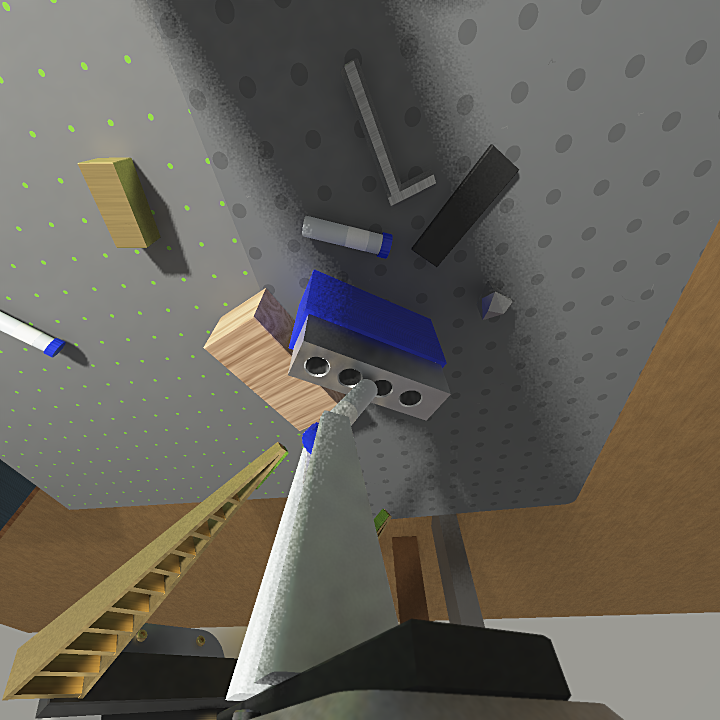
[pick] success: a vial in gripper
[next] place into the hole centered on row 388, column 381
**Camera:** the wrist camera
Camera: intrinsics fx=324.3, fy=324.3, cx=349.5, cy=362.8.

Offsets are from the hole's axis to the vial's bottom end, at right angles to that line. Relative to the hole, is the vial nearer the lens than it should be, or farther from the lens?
Nearer
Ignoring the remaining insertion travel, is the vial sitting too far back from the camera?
No.
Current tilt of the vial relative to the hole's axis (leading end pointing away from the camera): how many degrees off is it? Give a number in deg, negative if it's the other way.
17
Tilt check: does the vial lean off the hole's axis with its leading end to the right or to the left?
right
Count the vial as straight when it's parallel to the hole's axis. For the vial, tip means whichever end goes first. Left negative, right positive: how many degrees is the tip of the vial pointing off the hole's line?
25°
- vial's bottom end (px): (368, 387)
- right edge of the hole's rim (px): (392, 388)
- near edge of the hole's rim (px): (380, 380)
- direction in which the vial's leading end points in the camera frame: [0.45, -0.38, 0.81]
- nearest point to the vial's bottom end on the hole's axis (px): (381, 392)
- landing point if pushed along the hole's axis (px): (368, 384)
